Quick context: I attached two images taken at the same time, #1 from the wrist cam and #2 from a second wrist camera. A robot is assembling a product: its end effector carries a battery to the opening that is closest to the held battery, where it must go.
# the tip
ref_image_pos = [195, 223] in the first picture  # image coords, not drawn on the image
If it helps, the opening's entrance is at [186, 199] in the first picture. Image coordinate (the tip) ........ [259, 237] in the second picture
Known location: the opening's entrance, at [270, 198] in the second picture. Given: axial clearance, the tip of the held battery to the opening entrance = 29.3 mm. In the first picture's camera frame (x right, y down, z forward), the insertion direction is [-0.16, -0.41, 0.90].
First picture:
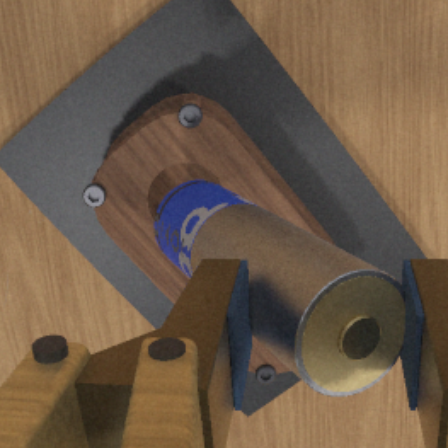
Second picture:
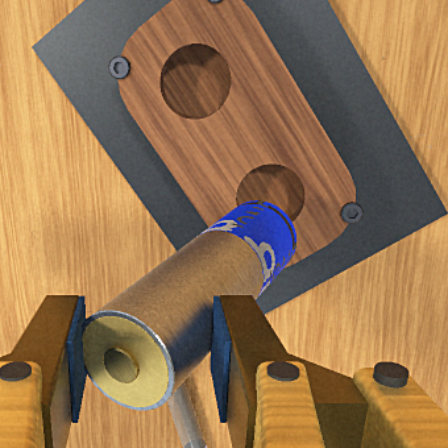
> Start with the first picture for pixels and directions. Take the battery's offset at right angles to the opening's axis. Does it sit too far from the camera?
No.
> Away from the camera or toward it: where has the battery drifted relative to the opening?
Toward it
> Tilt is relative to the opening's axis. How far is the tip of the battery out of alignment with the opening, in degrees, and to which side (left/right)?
20.2 degrees, left
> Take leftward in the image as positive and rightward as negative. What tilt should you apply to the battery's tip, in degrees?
-20.2°
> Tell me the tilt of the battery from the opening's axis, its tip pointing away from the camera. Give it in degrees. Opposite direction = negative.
7.2
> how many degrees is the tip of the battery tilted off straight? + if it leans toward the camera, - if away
-7.2°
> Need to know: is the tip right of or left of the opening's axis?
right
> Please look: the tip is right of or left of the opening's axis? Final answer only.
right
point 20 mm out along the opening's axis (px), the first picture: [184, 226]
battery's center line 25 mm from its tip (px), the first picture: [237, 252]
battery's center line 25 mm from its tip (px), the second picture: [223, 270]
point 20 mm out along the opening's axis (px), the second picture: [272, 214]
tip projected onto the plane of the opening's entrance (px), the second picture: [258, 210]
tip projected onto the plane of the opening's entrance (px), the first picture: [197, 184]
